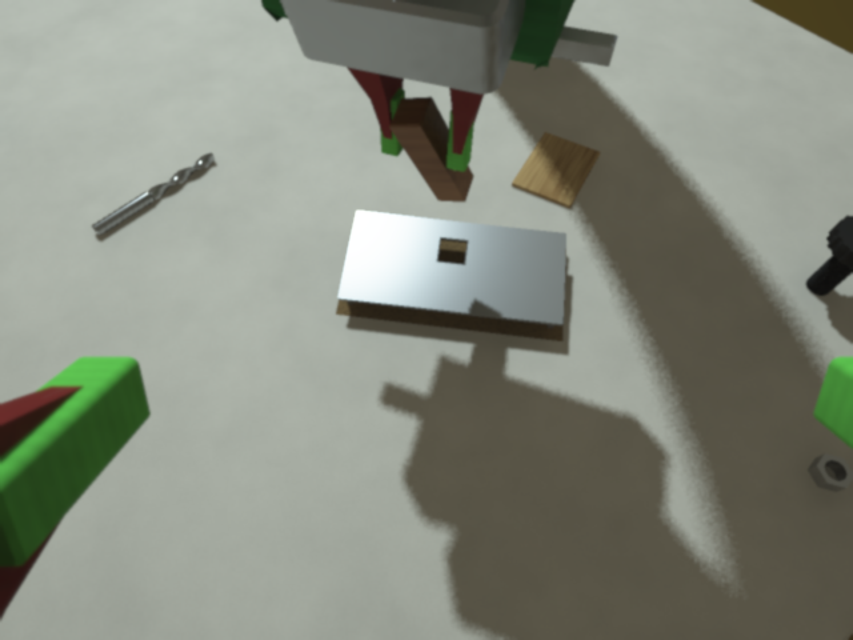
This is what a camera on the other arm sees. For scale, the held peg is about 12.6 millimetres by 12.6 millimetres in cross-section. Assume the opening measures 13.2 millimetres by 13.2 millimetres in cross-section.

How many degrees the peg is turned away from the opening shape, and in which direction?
11° clockwise
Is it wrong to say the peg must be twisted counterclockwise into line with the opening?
No
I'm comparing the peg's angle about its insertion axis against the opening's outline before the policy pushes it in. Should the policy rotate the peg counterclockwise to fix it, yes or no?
Yes.
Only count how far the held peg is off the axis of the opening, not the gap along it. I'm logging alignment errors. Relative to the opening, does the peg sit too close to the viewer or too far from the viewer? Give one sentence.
It sits too far from the viewer.
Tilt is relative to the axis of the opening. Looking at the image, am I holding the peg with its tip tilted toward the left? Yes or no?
No
